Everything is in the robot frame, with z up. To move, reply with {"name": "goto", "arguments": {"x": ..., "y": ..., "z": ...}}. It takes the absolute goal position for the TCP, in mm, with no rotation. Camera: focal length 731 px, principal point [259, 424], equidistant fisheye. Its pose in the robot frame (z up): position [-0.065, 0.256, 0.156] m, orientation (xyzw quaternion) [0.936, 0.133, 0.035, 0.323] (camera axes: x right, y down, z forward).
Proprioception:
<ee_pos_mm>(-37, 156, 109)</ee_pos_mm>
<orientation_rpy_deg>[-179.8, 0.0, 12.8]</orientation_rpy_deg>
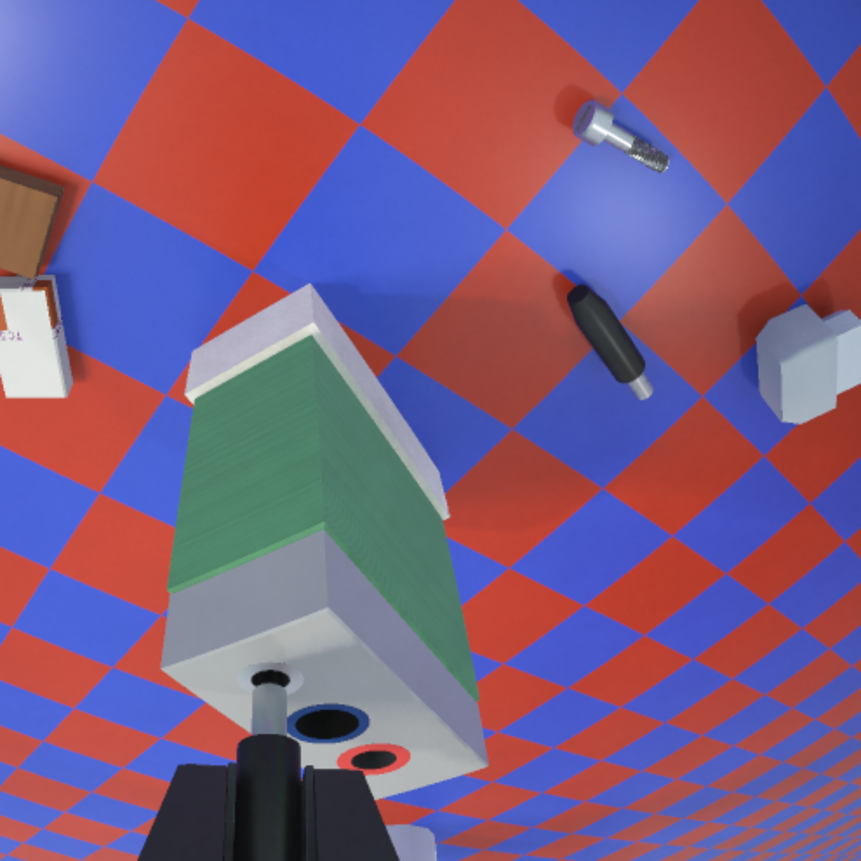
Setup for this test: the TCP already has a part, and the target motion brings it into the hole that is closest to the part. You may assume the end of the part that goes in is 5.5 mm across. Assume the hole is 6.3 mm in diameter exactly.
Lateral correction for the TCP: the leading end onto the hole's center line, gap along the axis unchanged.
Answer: {"name": "goto", "arguments": {"x": -38, "y": 158, "z": 109}}

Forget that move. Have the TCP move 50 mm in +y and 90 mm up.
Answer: {"name": "goto", "arguments": {"x": -37, "y": 206, "z": 199}}

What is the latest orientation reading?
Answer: [-179.8, 0.0, 12.8]
